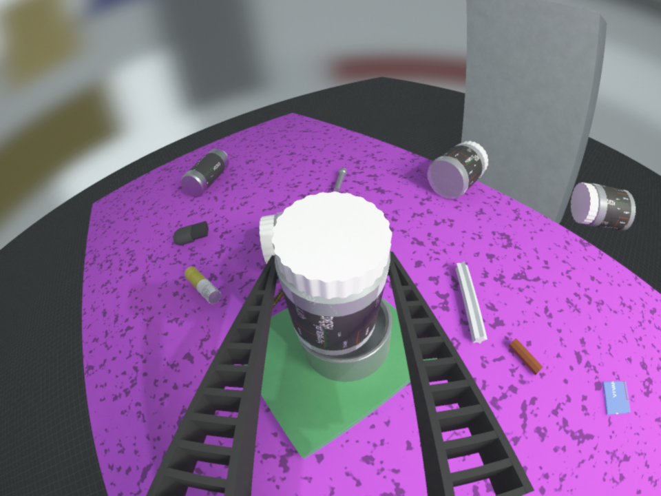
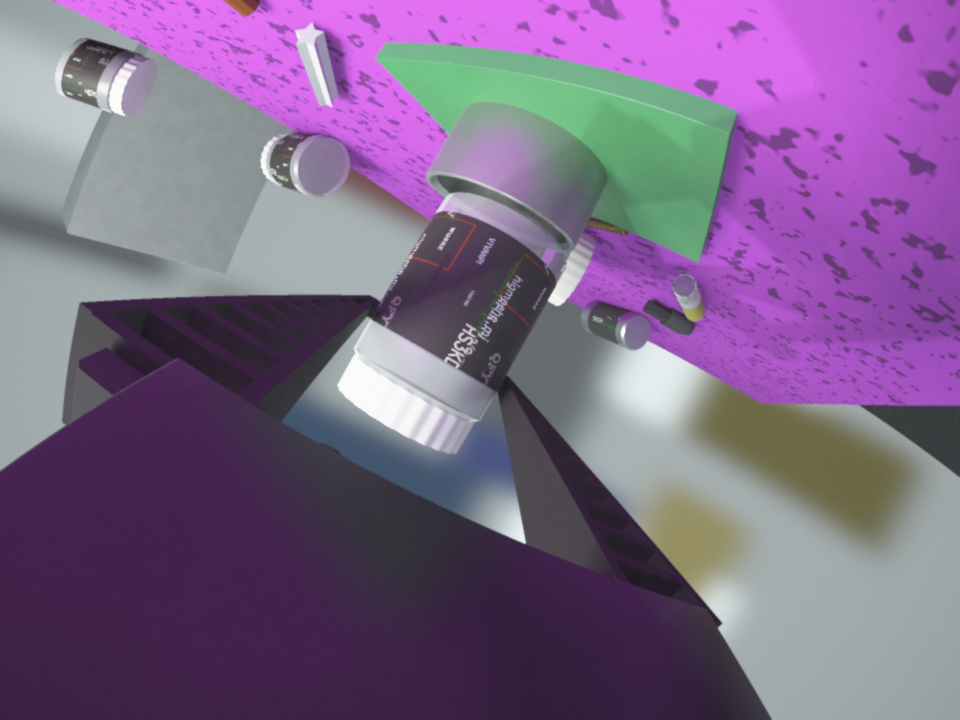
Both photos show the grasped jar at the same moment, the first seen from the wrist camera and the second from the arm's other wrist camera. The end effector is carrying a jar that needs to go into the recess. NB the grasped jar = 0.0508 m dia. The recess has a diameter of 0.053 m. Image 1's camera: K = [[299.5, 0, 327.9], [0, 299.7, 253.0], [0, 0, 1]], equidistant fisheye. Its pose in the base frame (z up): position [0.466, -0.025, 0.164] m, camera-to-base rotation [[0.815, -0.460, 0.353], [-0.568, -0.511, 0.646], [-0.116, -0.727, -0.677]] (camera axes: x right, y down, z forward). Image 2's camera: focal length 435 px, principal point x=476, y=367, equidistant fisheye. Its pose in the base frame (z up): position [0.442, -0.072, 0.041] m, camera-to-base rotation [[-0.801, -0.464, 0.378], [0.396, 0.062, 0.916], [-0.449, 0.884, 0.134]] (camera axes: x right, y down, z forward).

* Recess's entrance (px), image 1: x=343, y=319
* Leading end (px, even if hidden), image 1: x=334, y=317
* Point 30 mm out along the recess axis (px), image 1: x=339, y=288
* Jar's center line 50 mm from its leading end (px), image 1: x=332, y=271
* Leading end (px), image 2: x=507, y=230
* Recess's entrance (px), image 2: x=499, y=214
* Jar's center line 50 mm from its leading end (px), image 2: x=437, y=348
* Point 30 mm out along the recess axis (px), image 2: x=462, y=286
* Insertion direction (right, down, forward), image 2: [0.45, -0.88, -0.13]
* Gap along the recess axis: 4.3 mm
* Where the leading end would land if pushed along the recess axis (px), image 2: x=512, y=220
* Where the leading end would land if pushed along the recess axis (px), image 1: x=334, y=321

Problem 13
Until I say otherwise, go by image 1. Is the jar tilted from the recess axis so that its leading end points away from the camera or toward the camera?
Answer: Away

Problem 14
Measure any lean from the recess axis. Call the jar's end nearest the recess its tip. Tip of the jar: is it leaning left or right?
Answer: Left.

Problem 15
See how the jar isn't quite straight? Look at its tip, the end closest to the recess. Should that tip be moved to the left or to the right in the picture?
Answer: Right
